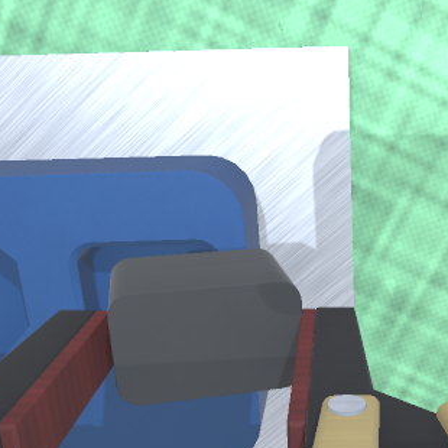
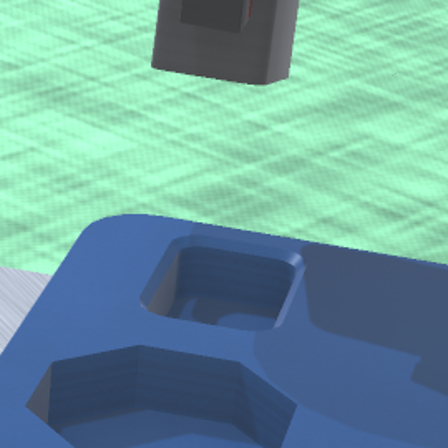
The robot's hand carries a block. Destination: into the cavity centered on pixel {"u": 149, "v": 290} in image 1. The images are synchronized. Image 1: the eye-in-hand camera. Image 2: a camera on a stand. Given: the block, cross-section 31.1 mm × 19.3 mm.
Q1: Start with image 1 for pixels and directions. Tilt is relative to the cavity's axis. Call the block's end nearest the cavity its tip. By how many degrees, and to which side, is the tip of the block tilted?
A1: 15° to the left
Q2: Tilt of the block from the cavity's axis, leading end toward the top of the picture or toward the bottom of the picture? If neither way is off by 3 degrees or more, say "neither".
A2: neither
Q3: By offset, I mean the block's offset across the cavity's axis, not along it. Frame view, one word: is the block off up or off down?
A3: up
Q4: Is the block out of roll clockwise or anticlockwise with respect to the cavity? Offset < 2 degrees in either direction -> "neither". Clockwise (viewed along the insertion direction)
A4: neither
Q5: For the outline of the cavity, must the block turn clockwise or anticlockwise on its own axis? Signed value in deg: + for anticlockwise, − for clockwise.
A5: 1
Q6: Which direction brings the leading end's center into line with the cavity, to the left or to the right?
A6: left
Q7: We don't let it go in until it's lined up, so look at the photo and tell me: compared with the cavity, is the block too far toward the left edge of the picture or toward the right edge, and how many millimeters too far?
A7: Toward the right edge, 17.2 mm
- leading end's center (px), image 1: (198, 301)
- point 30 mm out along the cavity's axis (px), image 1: (112, 338)
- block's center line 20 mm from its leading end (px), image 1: (208, 337)
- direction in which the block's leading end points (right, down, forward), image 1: [-0.27, -0.35, 0.90]
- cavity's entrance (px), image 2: (225, 281)
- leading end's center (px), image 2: (221, 72)
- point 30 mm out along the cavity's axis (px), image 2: (242, 111)
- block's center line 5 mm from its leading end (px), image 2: (225, 43)
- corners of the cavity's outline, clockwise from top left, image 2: (183, 235), (302, 255), (269, 330), (142, 308)
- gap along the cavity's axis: 29.7 mm
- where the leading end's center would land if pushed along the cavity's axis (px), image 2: (205, 236)
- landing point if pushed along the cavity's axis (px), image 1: (221, 260)
